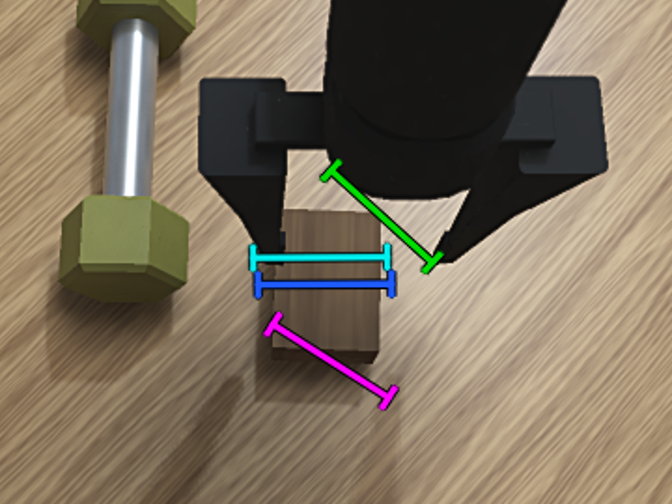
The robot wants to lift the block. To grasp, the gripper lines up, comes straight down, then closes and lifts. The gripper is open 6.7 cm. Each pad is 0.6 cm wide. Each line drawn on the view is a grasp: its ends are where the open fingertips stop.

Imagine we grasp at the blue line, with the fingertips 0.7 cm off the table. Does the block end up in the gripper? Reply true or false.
true
